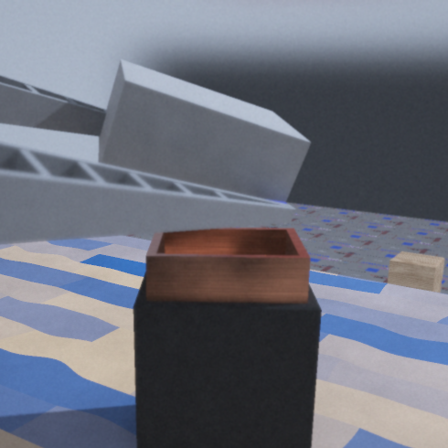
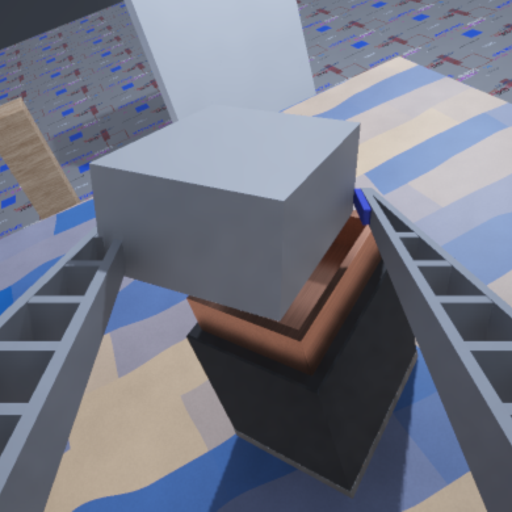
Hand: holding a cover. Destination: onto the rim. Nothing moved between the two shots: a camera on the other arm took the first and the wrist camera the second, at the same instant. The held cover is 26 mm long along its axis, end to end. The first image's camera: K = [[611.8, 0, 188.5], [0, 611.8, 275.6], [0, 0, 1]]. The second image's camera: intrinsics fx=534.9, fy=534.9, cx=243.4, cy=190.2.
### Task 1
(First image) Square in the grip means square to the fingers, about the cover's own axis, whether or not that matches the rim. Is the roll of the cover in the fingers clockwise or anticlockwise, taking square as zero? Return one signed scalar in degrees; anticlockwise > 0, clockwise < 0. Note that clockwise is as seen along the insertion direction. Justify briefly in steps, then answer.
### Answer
Across its leading end, its midline runs from x=98, y=153 to x=258, y=201
Square in the fingers, that would run from x=106, y=166 to x=244, y=188
So it's rolled about 26° clockwise
So: -26

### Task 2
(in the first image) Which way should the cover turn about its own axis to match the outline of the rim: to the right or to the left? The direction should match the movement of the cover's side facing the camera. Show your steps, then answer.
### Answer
Across its leading end, its midline runs from x=98, y=153 to x=258, y=201
Matched to the rim, that would run from x=99, y=149 to x=261, y=206
So it's rolled about 11° to the right
So: left

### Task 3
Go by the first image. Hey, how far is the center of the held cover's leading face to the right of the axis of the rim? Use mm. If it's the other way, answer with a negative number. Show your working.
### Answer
Leading end at x=181, y=178, rim at x=226, y=240
Gap along the axis ≈ 20.0 mm
Pushed straight on, it lands at x=181, y=240
Its miss has a component of 45.1 px to the left
Scale that way ≈ 3.09 px/mm
Offset = 45.1 / 3.09 = 14.6 mm
So: -14.6

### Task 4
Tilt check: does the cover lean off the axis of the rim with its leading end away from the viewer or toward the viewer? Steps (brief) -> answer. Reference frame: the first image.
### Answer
If it were straight, the cover would be seen about 81° from end-on
It's seen about 76° from end-on
Its tail end leans 81 - 76 = 5° toward the viewer, so its leading end points away from the viewer
So: away

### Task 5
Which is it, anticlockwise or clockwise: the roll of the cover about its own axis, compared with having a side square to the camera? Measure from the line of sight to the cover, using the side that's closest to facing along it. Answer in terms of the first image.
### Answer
anticlockwise

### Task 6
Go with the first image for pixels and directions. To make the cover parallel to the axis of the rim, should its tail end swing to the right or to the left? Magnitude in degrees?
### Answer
19° left

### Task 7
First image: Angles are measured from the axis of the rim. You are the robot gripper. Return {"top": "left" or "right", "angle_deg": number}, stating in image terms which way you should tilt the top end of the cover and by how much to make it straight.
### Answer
{"top": "left", "angle_deg": 19}
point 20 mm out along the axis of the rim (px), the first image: x=227, y=178
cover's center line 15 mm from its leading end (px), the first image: x=197, y=133
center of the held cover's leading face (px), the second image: x=240, y=239
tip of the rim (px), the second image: x=285, y=255
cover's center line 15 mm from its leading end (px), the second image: x=239, y=184
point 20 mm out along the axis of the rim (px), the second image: x=268, y=202
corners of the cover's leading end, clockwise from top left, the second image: x=102, y=270, x=215, y=186, x=352, y=213, x=279, y=322
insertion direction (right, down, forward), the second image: [0.26, 0.78, 0.57]
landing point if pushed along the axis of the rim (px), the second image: x=259, y=292

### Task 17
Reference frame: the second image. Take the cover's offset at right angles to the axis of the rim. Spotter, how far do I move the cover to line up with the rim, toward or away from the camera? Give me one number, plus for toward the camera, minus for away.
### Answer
-10.5 mm
